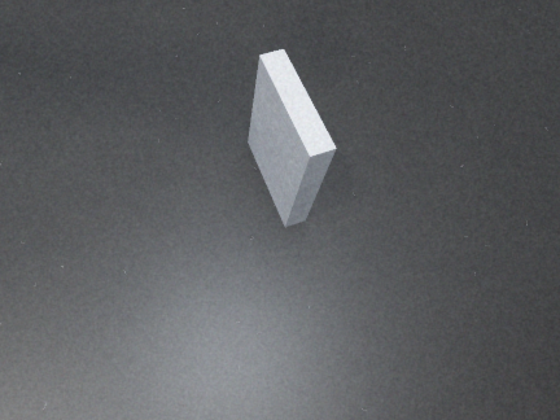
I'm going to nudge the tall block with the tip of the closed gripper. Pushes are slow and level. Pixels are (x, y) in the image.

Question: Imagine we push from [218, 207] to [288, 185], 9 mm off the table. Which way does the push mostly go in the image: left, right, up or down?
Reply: right

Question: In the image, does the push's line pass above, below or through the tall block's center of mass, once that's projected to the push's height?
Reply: Below it

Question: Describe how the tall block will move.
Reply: It slides, and turns counterclockwise by about 25° (seen from above).
